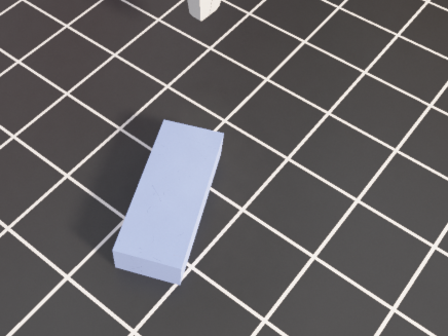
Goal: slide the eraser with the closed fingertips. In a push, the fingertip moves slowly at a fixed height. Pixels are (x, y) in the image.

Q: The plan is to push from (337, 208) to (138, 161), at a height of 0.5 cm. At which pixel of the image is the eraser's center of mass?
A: (171, 197)

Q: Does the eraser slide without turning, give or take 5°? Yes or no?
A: No
